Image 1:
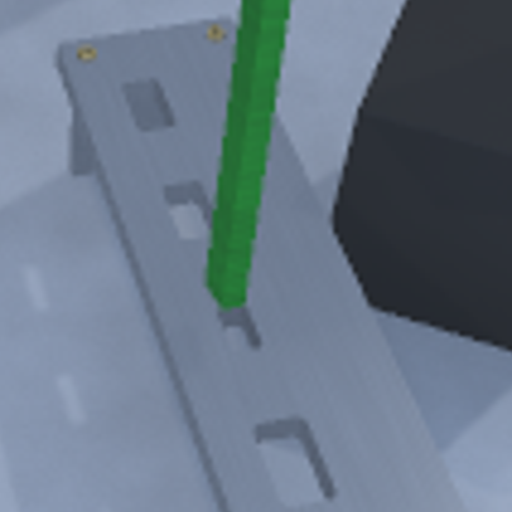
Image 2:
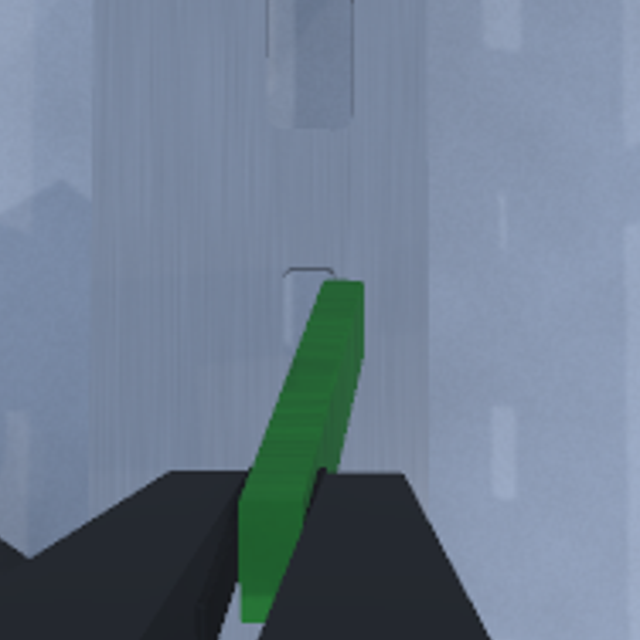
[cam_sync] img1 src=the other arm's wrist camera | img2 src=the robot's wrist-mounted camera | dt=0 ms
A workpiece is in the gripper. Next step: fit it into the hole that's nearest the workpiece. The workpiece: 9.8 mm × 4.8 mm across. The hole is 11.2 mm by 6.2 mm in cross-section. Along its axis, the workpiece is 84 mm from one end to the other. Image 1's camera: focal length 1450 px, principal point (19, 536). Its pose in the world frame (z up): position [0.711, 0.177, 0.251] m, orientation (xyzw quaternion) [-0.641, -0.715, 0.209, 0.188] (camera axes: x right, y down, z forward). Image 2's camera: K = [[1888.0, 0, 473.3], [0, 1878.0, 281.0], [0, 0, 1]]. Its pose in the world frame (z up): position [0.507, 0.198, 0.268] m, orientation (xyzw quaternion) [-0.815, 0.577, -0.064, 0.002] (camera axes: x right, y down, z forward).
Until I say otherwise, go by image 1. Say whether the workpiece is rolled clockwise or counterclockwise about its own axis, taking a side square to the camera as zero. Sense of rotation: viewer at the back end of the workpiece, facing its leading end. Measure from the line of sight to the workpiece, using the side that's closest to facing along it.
counterclockwise
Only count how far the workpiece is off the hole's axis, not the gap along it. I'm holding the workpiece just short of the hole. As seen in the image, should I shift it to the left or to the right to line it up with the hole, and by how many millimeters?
To the right, 4.0 mm
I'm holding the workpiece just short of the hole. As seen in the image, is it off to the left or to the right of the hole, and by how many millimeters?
To the left, 4.0 mm
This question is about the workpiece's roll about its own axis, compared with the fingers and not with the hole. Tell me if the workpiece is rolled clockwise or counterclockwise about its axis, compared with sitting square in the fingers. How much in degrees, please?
0°
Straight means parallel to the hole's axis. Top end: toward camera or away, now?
away
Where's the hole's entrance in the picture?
(239, 328)
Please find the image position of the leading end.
(224, 294)
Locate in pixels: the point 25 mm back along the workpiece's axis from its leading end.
(241, 171)
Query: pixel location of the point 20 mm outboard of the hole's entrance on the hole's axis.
(253, 255)
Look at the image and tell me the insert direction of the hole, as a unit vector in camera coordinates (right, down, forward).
[0.00, 0.54, 0.84]
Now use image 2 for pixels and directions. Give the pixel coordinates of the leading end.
(342, 320)
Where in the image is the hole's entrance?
(310, 312)
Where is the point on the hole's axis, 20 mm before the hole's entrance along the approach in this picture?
(312, 301)
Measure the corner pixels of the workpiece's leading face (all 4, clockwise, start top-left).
(322, 279), (363, 280), (363, 361), (322, 360)
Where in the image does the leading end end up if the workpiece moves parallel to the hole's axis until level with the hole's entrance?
(340, 324)
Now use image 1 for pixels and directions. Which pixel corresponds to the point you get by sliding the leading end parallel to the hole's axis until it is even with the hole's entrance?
(218, 325)
